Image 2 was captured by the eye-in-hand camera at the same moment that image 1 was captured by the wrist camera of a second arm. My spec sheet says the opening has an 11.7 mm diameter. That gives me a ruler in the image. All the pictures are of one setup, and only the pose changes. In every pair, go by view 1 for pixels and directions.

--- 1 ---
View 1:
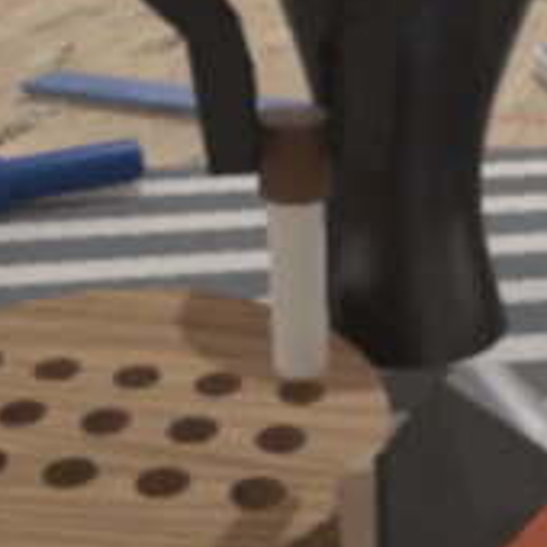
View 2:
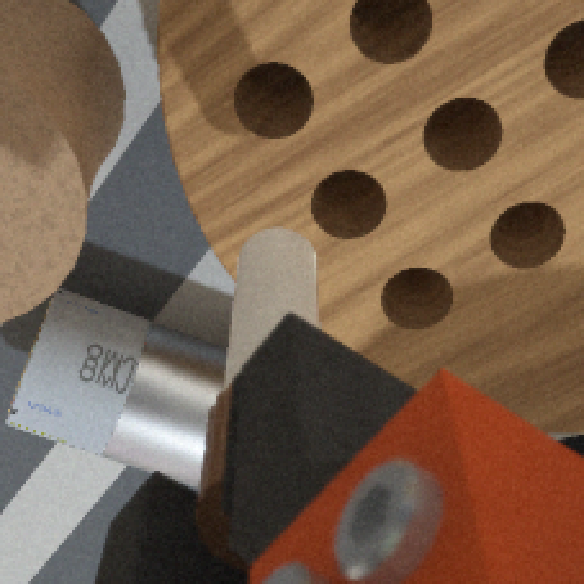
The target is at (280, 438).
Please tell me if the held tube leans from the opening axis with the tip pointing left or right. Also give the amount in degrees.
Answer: 0°
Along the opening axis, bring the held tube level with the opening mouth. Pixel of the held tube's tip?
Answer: (304, 463)
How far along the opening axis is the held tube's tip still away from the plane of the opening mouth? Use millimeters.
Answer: 24 mm

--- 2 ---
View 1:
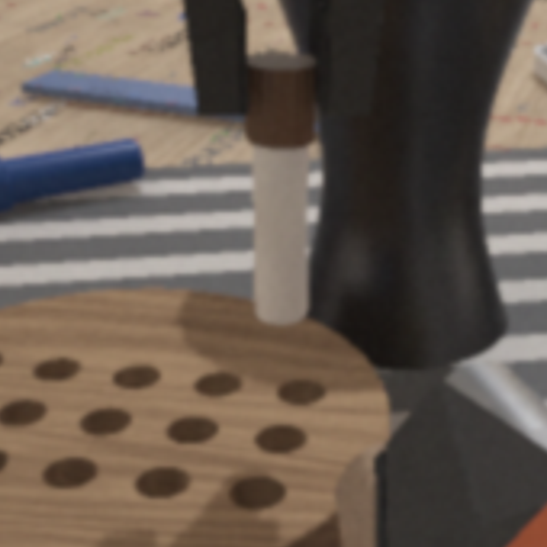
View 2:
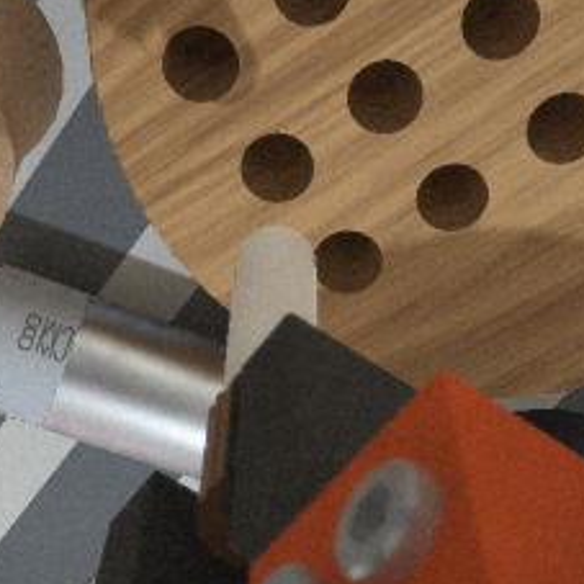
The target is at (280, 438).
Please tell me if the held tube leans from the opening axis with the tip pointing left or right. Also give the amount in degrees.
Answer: 2° left
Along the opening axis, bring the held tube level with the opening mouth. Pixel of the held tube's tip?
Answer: (286, 436)
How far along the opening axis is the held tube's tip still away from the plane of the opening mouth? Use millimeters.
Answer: 30 mm
